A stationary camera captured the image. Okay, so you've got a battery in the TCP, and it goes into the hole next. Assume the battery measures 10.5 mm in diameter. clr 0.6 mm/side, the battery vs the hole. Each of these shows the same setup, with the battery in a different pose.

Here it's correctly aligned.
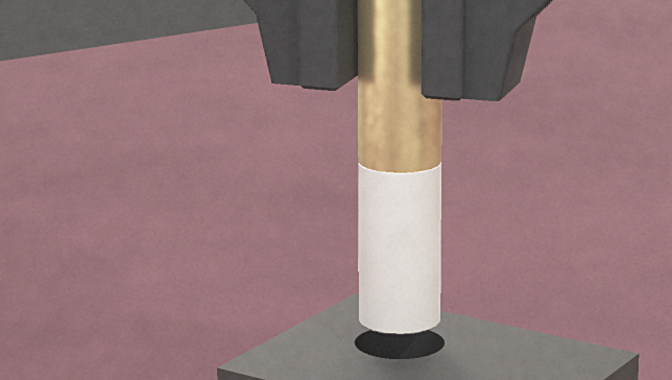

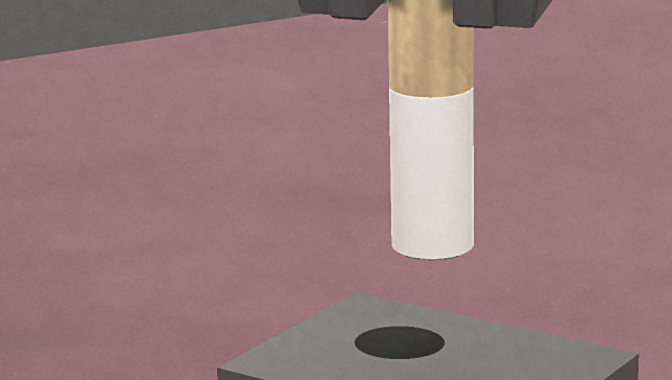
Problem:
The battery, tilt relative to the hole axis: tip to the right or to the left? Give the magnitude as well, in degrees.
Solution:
1° right

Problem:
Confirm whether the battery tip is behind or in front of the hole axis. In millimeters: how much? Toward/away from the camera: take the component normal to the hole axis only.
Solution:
1.3 mm behind

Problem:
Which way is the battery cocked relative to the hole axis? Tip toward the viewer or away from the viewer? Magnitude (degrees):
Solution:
2° away
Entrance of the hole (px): [399, 342]
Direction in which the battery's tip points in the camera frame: [0.02, 0.95, 0.30]

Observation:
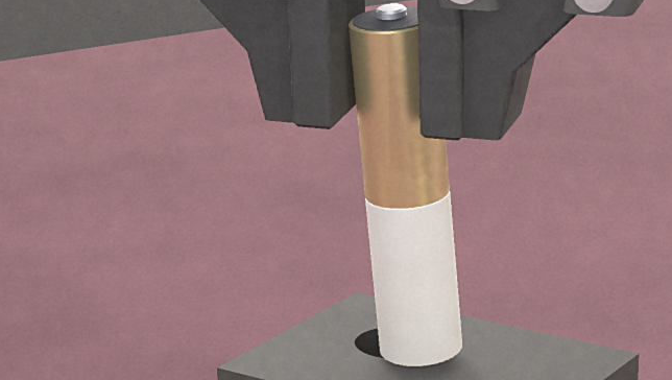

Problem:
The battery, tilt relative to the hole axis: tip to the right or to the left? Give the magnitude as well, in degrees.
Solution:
5° right

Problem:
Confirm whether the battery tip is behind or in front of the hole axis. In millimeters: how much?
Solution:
4.4 mm in front

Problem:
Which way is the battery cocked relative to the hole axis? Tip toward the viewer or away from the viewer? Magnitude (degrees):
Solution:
4° away
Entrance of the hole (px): [399, 342]
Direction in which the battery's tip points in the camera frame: [0.09, 0.94, 0.33]

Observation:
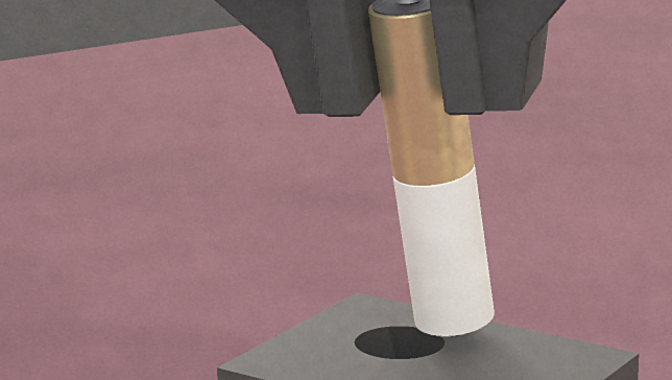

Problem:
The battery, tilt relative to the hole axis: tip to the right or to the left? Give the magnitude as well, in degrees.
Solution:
8° right

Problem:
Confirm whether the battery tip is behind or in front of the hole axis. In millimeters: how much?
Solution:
4.1 mm behind

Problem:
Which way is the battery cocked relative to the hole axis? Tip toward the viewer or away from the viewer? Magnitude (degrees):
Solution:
6° away
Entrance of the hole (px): [399, 342]
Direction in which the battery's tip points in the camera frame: [0.14, 0.92, 0.36]

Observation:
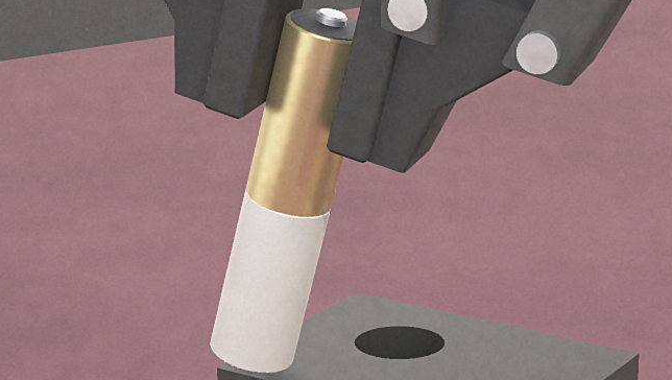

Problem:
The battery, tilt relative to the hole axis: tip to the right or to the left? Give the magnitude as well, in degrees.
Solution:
13° left

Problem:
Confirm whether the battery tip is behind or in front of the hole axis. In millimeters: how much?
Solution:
9.6 mm in front

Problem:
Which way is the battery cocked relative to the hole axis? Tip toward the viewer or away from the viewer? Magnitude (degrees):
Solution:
6° away
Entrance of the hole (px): [399, 342]
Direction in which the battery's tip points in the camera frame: [-0.23, 0.91, 0.34]

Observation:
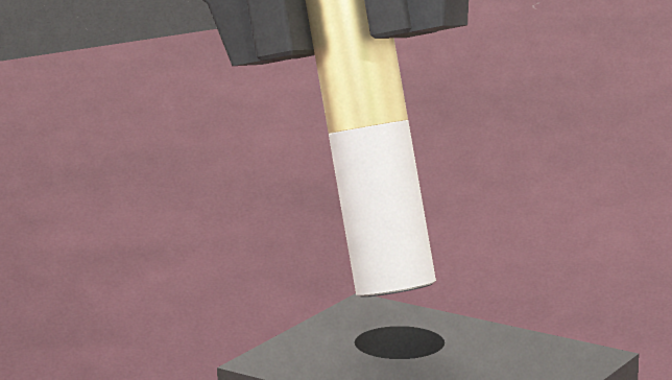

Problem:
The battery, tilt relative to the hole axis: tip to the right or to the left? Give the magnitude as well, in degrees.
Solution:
10° right

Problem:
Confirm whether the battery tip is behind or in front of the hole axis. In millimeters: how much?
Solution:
2.0 mm behind

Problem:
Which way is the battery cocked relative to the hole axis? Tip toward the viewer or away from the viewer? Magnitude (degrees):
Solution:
16° toward
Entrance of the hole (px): [399, 342]
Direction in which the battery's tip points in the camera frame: [0.17, 0.99, -0.01]

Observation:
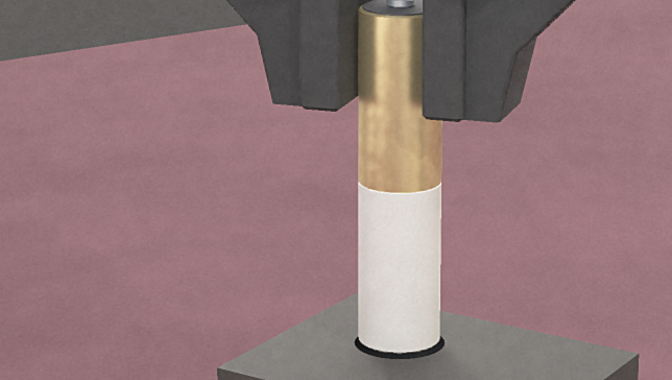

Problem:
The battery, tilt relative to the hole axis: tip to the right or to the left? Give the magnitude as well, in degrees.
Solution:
0°

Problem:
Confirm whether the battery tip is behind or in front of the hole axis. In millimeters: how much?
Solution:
0.4 mm behind

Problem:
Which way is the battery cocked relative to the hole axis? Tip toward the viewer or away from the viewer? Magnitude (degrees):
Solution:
0°
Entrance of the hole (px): [399, 342]
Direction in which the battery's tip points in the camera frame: [0.00, 0.96, 0.26]

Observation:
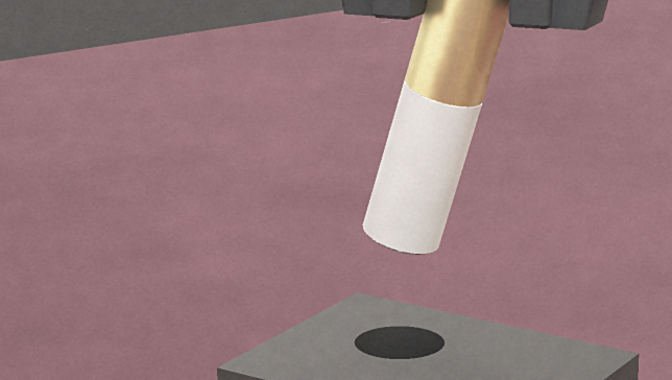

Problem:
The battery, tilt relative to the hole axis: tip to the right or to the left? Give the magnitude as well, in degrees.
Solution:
15° left

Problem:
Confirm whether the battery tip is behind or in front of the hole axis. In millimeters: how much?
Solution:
10.2 mm behind

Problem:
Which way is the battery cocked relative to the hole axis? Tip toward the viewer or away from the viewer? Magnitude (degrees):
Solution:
5° away
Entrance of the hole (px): [399, 342]
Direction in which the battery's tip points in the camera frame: [-0.26, 0.90, 0.34]
